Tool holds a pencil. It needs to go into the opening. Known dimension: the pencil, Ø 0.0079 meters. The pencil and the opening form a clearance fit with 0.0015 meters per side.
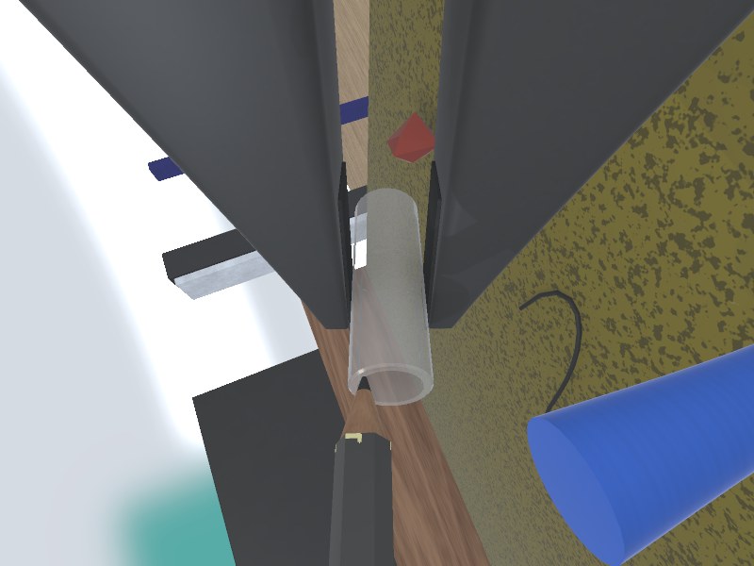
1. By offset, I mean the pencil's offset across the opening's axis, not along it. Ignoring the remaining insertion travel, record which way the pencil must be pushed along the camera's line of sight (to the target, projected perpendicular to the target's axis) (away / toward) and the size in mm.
Away, 5.0 mm
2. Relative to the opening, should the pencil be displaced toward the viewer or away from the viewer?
Away from the viewer
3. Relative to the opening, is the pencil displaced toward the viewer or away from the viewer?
Toward the viewer
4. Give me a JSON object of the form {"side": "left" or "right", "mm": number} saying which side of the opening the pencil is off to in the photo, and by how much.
{"side": "left", "mm": 4.3}
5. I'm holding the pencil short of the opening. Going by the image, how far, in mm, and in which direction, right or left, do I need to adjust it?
4.3 mm, right
